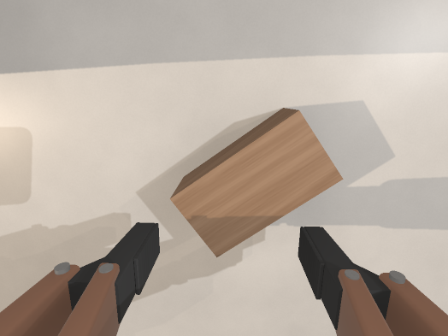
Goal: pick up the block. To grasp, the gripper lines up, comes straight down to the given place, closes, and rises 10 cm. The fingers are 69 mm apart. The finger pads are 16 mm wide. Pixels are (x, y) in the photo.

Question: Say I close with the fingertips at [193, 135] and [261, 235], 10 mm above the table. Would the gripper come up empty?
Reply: No
